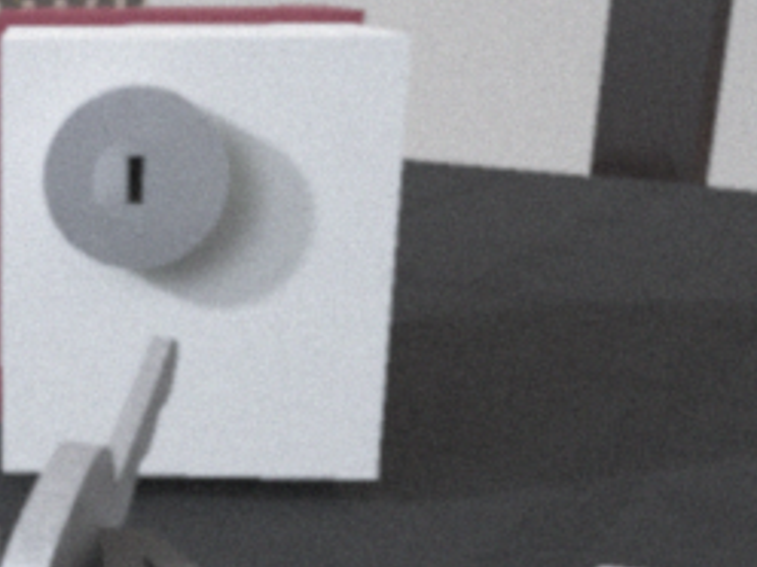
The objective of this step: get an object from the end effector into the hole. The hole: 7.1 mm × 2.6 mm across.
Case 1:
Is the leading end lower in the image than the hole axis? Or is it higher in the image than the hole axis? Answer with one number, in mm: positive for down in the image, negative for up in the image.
7.6
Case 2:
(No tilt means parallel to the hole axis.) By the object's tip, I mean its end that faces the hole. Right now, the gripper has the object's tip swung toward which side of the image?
Right
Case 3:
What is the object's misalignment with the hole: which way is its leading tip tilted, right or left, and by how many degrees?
Right, 16 degrees
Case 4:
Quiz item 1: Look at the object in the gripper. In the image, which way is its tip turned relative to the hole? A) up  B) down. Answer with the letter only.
A
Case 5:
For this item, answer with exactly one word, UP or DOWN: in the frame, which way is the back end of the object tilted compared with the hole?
DOWN
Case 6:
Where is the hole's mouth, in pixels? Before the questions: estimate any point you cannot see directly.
(135, 179)
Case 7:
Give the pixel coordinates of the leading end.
(168, 349)
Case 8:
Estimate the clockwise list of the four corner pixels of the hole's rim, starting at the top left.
(127, 155), (144, 155), (143, 203), (125, 203)
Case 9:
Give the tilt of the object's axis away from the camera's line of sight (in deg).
33
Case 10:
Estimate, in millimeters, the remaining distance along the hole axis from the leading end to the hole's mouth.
Can't tell exactly when looking along the axis: roughly 55 to 73 mm. A look from the side would help.
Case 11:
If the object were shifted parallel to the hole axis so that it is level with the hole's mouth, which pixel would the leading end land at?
(131, 229)
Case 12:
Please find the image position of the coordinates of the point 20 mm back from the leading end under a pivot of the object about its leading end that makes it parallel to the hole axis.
(190, 420)
